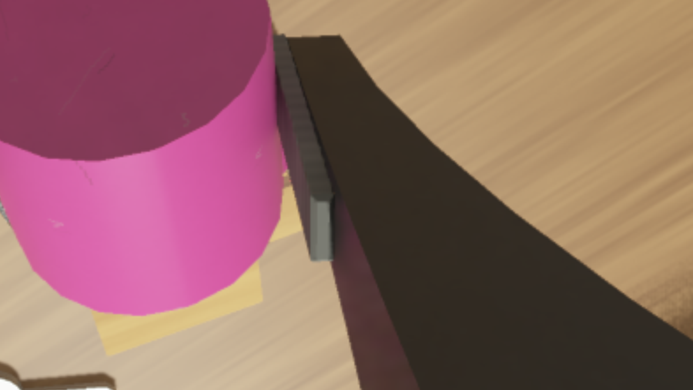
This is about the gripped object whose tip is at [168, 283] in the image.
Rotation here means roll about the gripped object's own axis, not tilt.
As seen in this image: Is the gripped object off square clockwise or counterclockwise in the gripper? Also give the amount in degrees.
16 degrees counterclockwise
